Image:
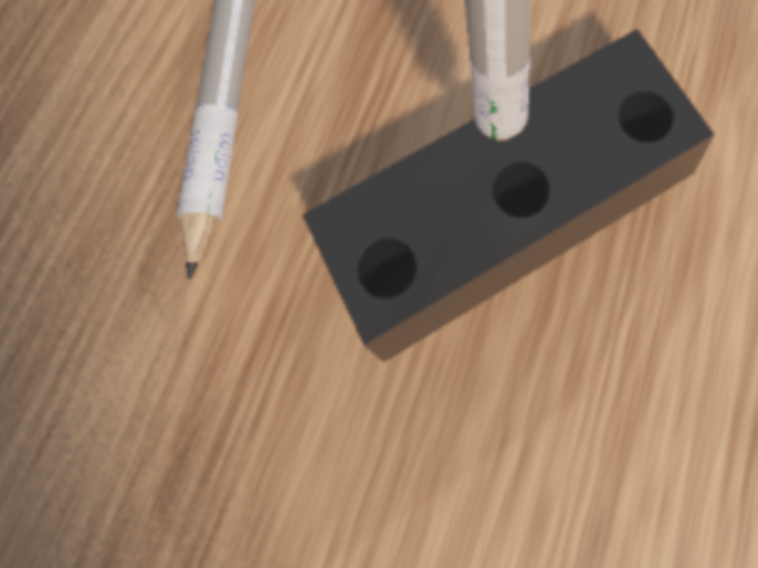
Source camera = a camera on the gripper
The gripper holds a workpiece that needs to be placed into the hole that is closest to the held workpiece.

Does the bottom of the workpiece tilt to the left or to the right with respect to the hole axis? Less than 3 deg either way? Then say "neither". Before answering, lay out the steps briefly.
Bottom at [501, 140]
50 mm back along its center line: [499, 51]
If it were straight, that would be at [494, 60]
The difference has a component of 5.2 px to the right
At about 4.84 px/mm, that's 5.2 / 4.84 = 1.1 mm
Its top leans asin(1.1 / 50) = 1° that way, so its bottom points to the left
Answer: neither
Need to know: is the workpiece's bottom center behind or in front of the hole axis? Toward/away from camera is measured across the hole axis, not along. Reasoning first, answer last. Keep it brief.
Bottom at [501, 140], hole at [520, 188]
Gap along the axis ≈ 13.0 mm
Pushed straight in, it lands at [502, 156]
Its miss has a component of 33.2 px away from the viewer
Scale that way ≈ 3.7 px/mm
Offset = 33.2 / 3.7 = 9.0 mm
Answer: behind
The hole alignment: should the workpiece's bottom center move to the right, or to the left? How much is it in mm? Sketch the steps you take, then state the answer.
Bottom at [501, 140], hole at [520, 188]
Gap along the axis ≈ 13.0 mm
Pushed straight in, it lands at [502, 156]
Its miss has a component of 15.8 px to the left
Scale that way ≈ 3.79 px/mm
Offset = 15.8 / 3.79 = 4.2 mm
Answer: 4.2 mm right
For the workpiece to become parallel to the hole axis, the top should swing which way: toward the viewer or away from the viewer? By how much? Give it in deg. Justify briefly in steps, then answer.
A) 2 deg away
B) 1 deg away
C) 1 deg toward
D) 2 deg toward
If it were straight, the workpiece would be seen about 19° from end-on
It's seen about 21° from end-on
Its top leans 21 - 19 = 2° away from the viewer, so its bottom points toward the viewer
Answer: D
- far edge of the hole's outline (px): [519, 161]
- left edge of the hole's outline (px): [492, 190]
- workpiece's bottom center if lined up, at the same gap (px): [520, 173]
